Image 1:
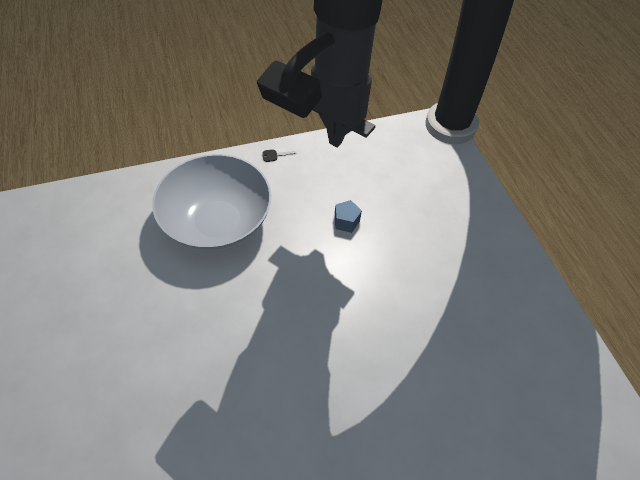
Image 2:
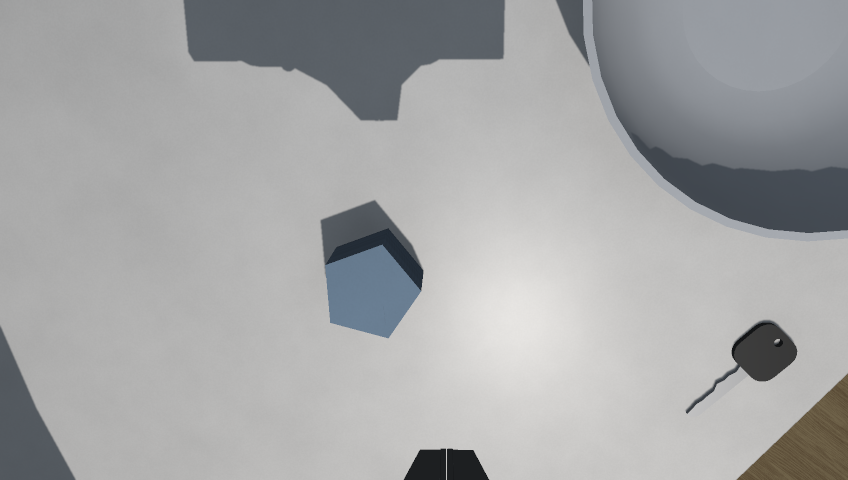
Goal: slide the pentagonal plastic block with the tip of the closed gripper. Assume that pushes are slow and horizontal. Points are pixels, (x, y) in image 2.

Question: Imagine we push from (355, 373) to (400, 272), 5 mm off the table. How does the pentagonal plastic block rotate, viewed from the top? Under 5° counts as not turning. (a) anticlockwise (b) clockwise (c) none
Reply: a
